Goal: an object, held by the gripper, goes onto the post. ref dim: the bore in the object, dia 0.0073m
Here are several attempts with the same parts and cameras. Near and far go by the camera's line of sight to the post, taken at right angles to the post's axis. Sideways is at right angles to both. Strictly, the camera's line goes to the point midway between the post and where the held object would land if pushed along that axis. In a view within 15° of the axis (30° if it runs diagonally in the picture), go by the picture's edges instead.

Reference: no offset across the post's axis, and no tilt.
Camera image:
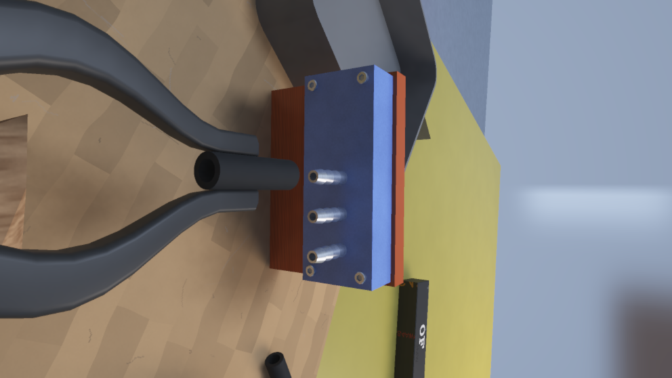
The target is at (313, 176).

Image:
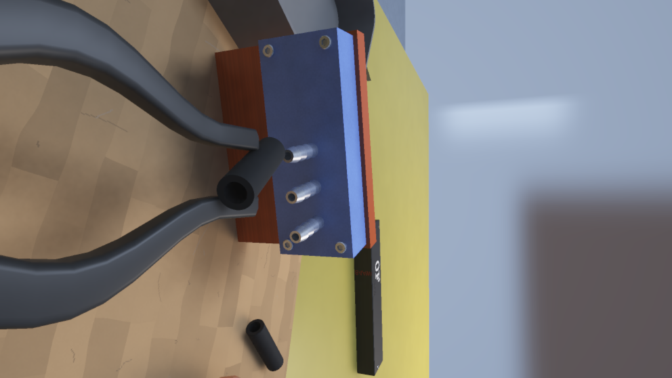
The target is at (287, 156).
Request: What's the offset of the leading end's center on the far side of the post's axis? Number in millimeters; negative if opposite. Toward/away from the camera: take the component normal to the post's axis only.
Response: 3

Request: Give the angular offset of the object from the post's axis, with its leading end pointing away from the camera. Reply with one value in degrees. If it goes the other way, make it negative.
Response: 10.3

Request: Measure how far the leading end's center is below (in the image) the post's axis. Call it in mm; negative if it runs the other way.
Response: -3
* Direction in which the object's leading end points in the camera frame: [0.12, -0.41, 0.91]

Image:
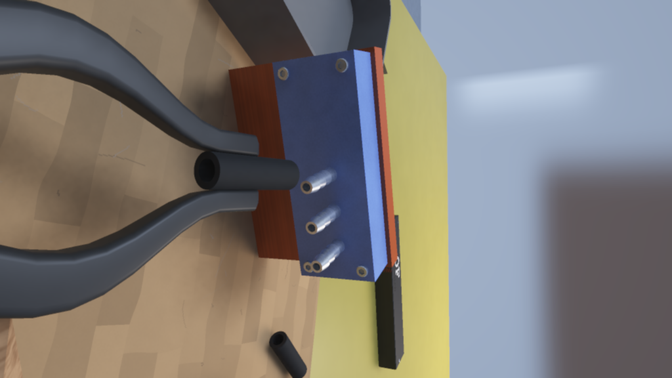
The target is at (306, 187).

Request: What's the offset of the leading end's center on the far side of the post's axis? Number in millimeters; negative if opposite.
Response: 2

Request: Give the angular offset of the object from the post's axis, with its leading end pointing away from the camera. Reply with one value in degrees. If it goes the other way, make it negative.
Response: -1.9

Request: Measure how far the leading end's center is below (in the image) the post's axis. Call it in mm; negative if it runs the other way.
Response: -8
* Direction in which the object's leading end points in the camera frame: [0.52, 0.01, 0.85]

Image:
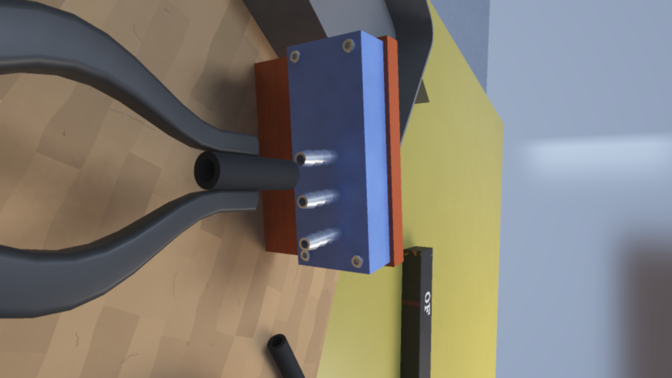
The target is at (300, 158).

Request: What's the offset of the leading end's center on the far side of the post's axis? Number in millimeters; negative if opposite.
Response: 3

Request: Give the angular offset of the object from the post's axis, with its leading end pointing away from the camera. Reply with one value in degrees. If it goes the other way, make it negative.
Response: 0.7

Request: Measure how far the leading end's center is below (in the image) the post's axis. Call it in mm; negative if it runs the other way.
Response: 6
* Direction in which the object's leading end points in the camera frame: [0.52, 0.01, 0.85]

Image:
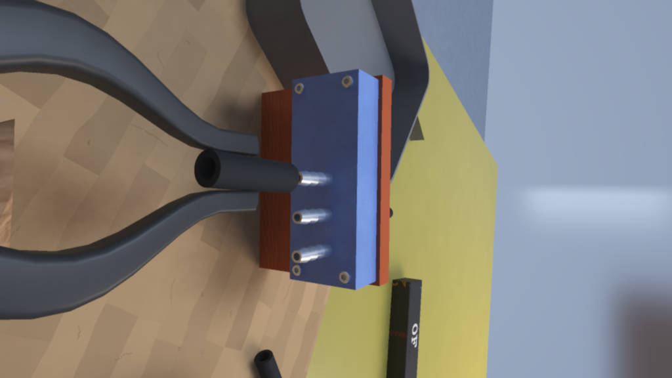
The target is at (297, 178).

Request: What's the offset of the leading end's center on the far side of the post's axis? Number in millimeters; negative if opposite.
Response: -8

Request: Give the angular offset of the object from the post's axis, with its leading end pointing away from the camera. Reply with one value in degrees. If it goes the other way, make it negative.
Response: 0.4

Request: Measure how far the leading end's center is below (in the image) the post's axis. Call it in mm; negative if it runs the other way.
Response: 0
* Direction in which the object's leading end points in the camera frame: [0.51, 0.05, 0.86]

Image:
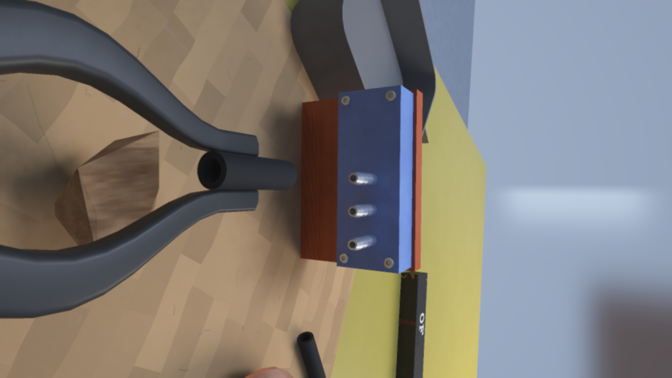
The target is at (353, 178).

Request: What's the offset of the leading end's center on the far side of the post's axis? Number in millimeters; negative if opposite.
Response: 2

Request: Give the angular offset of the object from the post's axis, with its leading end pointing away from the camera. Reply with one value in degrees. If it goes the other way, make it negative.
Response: 2.7

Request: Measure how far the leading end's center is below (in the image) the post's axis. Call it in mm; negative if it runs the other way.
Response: 1
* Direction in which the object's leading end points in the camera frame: [0.44, 0.01, 0.90]

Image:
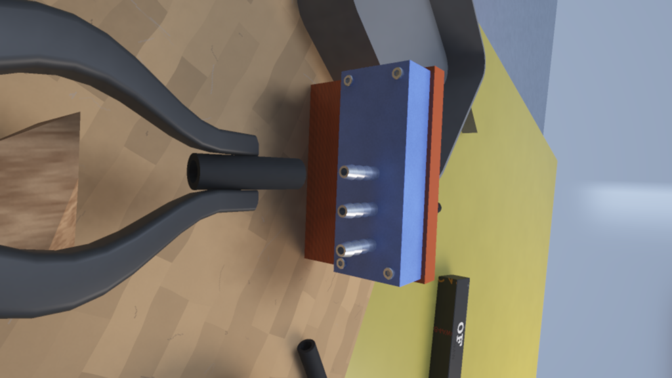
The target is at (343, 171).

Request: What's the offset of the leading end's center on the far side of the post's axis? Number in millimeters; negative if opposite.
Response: 1

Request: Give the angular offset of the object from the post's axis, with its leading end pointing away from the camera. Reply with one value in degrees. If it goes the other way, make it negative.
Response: -11.8

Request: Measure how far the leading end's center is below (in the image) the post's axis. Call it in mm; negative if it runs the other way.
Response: 2
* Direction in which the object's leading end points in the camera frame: [0.77, -0.01, 0.64]

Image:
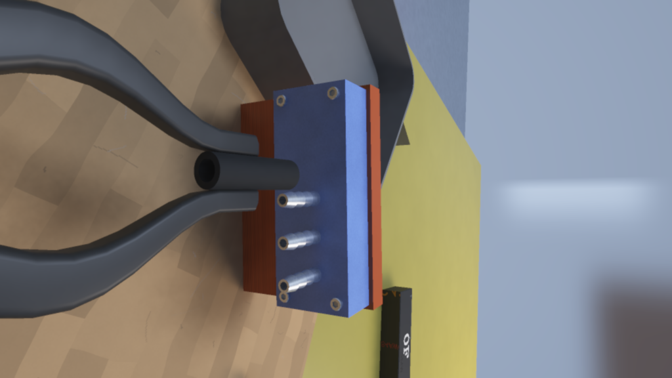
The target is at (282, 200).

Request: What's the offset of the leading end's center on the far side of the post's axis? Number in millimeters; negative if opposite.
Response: -5

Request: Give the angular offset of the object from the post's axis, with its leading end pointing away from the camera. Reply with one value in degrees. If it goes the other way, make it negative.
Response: -2.3

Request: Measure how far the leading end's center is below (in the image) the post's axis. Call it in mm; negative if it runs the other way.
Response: -10
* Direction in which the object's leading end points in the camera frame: [0.52, 0.01, 0.85]
